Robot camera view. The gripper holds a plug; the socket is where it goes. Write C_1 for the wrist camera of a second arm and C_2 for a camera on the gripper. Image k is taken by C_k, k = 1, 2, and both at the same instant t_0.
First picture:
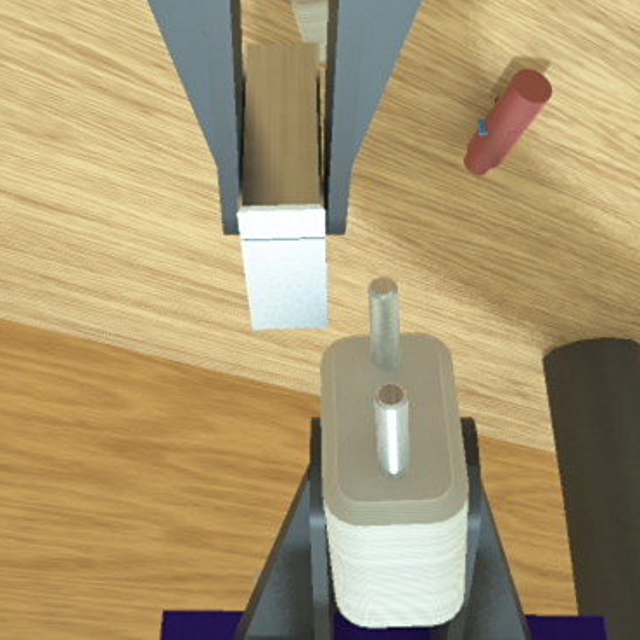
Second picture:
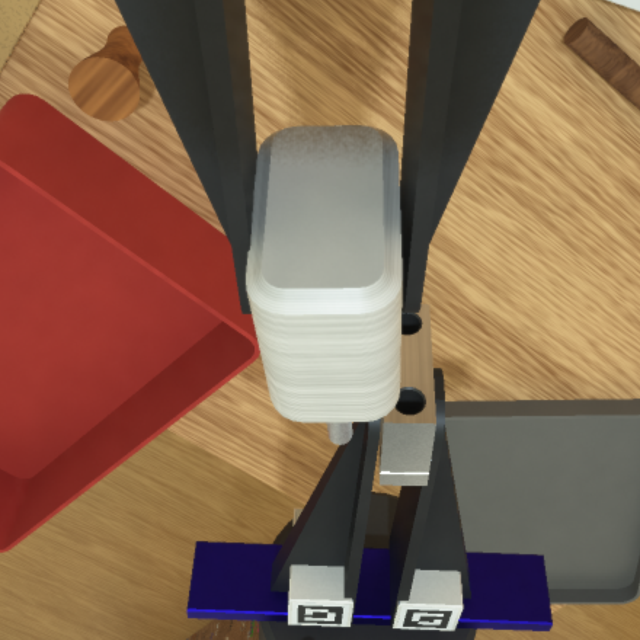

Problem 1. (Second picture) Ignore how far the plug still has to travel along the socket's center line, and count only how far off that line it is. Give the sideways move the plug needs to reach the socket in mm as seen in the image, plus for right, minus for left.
+12.4 mm
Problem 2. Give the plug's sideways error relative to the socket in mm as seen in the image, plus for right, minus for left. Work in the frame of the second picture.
-12.4 mm
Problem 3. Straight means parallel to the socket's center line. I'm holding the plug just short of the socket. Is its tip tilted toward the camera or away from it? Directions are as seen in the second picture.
Away from the camera.
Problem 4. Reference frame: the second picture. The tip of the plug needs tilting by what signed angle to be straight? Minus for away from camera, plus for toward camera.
+6°
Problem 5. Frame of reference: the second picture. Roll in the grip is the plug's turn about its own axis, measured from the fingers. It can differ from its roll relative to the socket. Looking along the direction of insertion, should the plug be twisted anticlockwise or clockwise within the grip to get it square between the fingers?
anticlockwise
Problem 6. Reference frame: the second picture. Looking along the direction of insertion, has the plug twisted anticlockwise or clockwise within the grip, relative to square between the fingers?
clockwise
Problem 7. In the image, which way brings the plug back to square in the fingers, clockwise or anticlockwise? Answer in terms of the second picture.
anticlockwise
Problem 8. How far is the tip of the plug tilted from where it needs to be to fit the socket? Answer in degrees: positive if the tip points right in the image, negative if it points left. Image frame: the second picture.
+2°
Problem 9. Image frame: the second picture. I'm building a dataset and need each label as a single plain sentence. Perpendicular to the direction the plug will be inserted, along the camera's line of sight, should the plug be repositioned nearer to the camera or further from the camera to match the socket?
It should be repositioned further from the camera.
